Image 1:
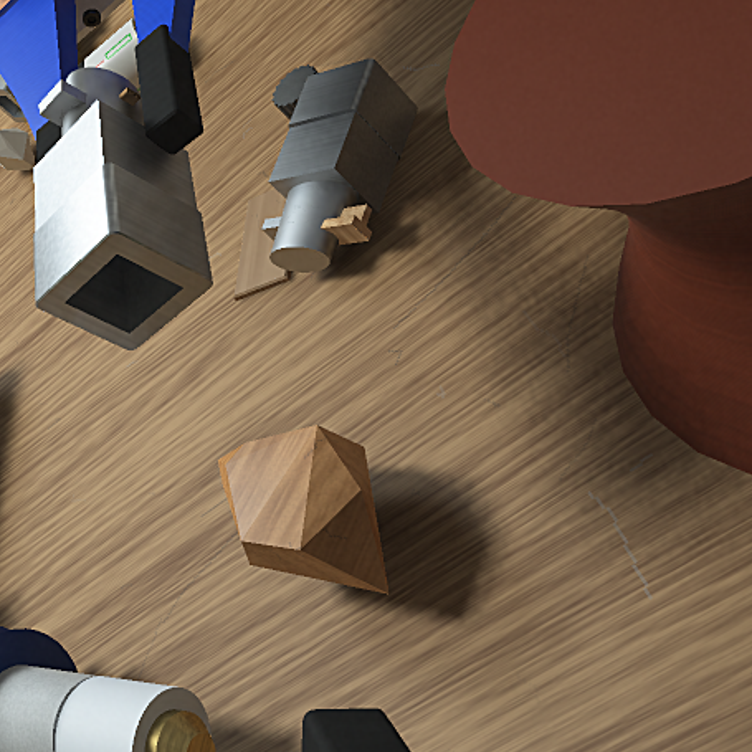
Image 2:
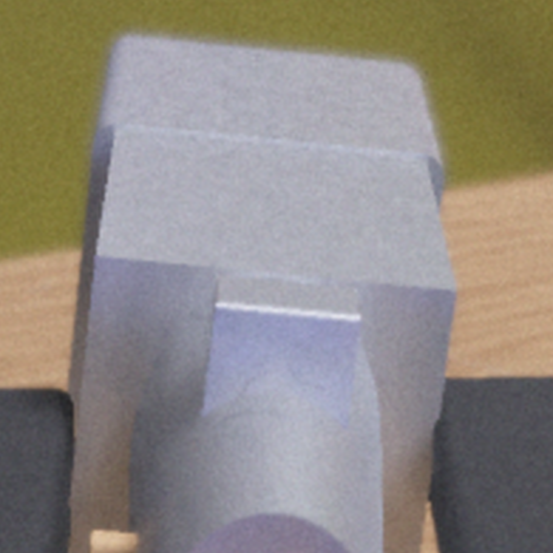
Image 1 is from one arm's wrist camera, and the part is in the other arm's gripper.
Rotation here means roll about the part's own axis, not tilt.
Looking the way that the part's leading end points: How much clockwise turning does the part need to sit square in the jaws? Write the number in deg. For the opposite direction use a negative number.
-7.2

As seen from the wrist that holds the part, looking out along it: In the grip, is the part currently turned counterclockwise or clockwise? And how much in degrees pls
Clockwise, 7.2 degrees

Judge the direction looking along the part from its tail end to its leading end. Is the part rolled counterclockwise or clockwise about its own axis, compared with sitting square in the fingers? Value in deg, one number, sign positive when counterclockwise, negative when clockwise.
-7.2
